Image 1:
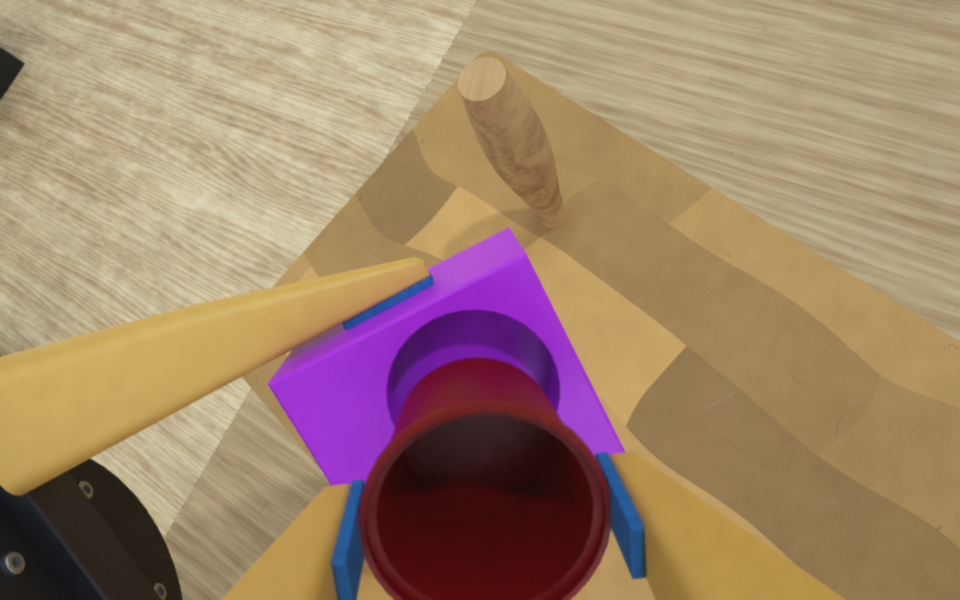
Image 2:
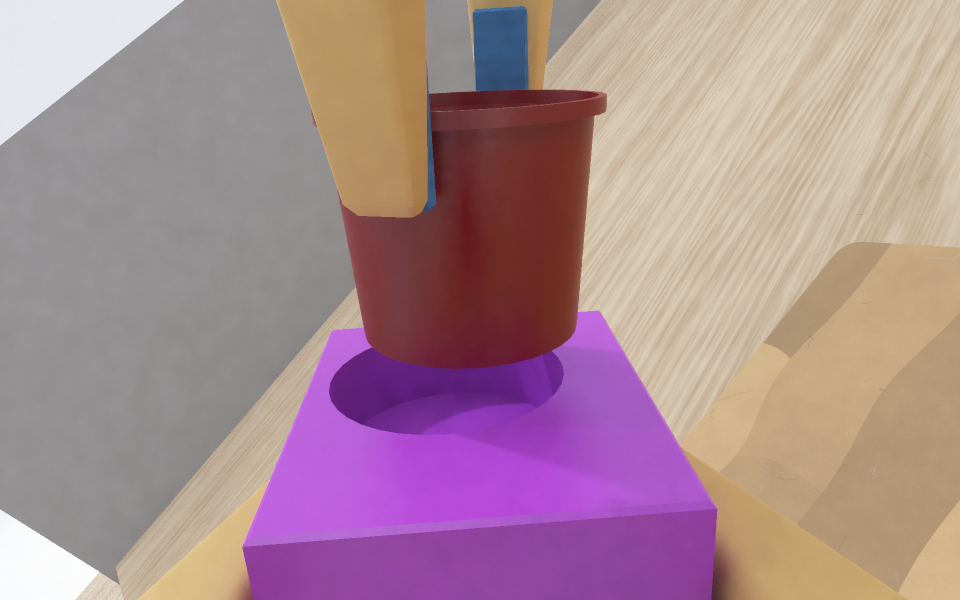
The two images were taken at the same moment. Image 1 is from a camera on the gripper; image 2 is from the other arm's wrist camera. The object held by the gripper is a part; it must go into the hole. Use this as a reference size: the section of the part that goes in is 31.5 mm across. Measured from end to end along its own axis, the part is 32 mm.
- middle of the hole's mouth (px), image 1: (473, 393)
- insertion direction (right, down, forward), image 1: [-0.04, -0.23, 0.97]
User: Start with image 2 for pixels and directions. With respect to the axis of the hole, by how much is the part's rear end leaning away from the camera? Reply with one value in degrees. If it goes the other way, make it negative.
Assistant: 0.0
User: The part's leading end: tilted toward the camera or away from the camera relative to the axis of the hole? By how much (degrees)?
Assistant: 0.0°
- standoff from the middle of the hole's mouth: 9.0 mm
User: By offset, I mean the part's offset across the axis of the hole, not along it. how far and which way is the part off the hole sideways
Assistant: 4.3 mm right
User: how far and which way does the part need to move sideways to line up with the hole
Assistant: 4.3 mm left
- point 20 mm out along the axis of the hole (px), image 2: (436, 251)
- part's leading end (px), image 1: (476, 432)
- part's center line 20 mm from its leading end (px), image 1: (482, 482)
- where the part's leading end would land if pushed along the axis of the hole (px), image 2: (474, 376)
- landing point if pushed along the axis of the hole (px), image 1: (475, 414)
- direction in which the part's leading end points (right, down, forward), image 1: [-0.05, -0.24, 0.97]
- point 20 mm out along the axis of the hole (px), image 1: (477, 433)
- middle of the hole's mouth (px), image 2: (446, 373)
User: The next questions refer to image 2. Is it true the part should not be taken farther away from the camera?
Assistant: No
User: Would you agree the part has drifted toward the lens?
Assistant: Yes
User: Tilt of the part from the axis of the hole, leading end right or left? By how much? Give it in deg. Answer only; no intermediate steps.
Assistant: 1.0° left
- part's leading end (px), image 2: (470, 323)
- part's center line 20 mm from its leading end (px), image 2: (464, 191)
